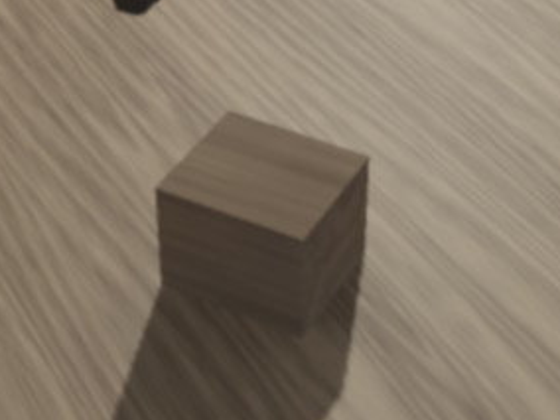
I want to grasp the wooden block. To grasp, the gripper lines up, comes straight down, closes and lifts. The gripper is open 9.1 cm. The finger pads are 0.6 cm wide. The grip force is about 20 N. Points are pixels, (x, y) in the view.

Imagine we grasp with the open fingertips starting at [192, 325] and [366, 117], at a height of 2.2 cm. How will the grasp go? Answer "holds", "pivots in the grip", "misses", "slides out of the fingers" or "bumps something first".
holds
